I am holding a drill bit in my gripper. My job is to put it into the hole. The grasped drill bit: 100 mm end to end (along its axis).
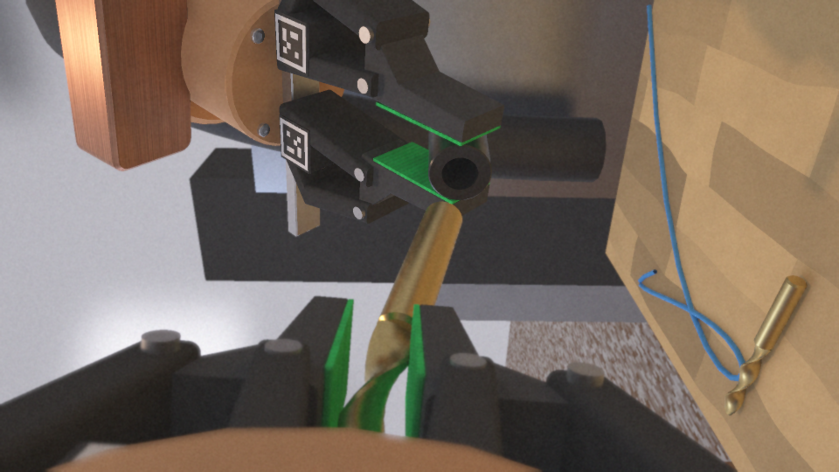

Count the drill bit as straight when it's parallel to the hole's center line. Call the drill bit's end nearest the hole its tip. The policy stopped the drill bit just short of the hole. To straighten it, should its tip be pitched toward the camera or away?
Its tip should be pitched toward the camera.
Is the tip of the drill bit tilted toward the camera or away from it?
away
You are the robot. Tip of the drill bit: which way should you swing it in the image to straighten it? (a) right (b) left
b
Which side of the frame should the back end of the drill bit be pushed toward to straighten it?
Right
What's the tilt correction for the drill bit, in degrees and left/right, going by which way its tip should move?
12° left
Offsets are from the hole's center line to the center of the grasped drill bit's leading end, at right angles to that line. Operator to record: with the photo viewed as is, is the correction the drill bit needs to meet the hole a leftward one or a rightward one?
Rightward
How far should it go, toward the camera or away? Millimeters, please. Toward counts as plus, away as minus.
-0.8 mm
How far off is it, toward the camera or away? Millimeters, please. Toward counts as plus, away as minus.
+0.8 mm
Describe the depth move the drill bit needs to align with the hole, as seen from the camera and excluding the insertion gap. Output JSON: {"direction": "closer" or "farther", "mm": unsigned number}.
{"direction": "farther", "mm": 0.8}
